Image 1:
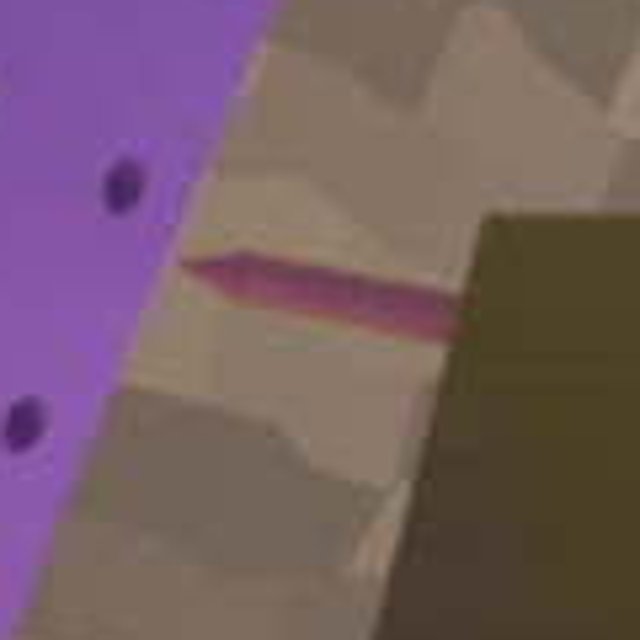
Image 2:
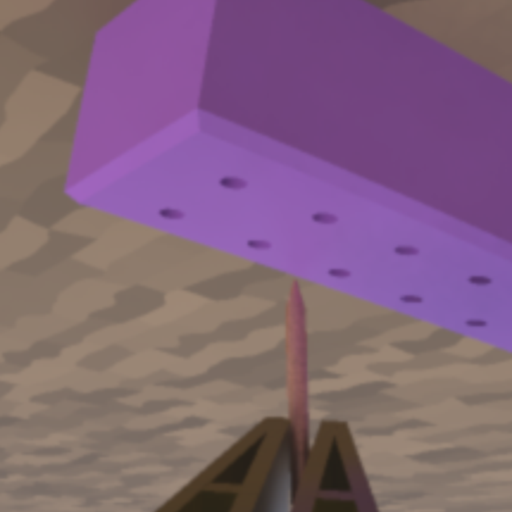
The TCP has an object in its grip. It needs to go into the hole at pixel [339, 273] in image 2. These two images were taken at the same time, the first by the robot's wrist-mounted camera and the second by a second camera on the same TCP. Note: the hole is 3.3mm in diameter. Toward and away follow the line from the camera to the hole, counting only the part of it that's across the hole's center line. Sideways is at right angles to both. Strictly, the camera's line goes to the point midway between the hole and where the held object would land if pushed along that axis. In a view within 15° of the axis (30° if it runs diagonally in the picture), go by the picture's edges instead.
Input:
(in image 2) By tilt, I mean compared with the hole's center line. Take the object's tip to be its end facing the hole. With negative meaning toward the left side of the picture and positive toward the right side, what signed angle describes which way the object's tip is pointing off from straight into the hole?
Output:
-7°

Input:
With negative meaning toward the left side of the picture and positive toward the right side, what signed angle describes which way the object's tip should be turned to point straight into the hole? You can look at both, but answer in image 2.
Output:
+7°

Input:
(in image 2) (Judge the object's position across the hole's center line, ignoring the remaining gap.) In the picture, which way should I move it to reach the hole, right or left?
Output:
right

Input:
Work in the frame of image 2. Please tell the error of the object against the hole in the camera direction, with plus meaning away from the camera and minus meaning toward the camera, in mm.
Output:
+4 mm

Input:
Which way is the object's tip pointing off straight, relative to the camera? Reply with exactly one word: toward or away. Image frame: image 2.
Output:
toward

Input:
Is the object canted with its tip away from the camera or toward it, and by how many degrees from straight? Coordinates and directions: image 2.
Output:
Tip toward the camera, 4°

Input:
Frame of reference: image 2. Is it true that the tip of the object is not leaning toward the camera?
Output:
No
